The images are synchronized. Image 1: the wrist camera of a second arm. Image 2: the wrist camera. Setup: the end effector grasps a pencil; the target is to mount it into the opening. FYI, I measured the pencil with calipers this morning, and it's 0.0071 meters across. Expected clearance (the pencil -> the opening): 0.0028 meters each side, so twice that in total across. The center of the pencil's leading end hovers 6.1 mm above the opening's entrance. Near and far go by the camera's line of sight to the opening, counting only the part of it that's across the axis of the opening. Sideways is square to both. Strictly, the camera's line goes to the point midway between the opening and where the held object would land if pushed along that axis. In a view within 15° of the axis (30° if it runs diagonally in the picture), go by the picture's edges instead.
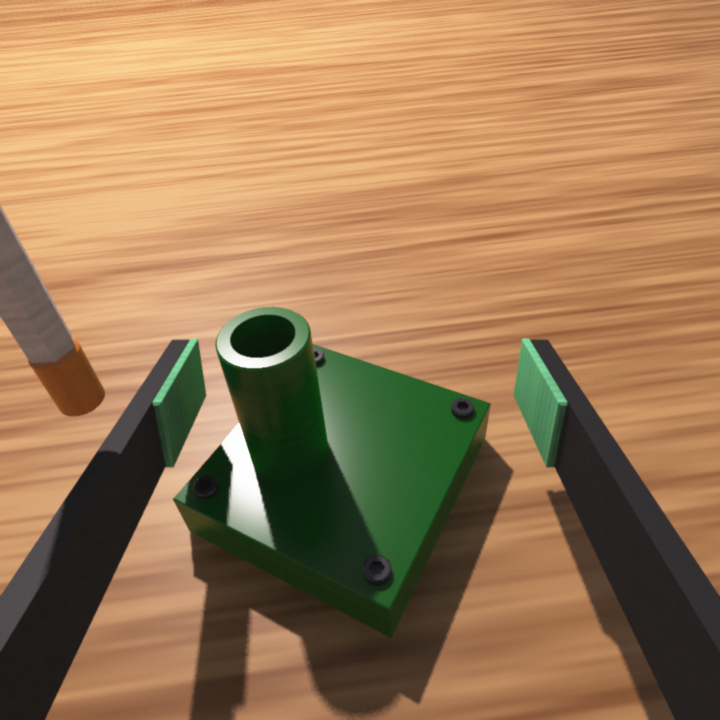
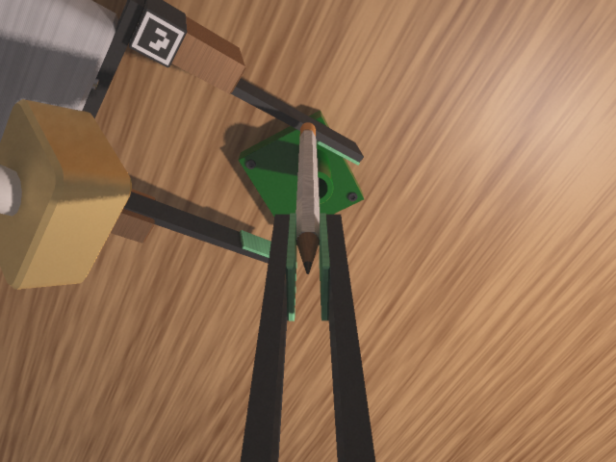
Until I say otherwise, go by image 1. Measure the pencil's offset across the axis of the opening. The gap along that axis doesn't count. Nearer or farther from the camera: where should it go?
farther
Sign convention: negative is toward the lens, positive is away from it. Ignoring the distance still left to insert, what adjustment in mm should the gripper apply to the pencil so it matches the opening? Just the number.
8.3
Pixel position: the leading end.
[84, 403]
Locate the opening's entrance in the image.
[262, 335]
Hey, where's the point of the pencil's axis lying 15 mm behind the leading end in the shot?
[42, 333]
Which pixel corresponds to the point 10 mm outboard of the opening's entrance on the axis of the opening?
[253, 293]
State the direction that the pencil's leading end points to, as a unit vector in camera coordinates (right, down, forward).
[0.05, 0.71, 0.70]
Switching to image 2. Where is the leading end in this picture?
[307, 129]
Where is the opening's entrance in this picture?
[315, 188]
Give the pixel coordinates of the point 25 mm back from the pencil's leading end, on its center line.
[307, 146]
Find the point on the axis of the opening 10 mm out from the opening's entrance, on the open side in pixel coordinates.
[316, 196]
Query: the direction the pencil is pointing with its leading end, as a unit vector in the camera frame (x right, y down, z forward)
[0.00, -0.47, 0.88]
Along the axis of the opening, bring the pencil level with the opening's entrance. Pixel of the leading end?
[307, 125]
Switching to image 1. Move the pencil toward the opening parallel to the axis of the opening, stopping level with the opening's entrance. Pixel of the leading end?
[99, 427]
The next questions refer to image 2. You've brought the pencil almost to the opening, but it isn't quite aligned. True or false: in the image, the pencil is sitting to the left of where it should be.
True
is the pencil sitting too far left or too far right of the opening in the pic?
too far left
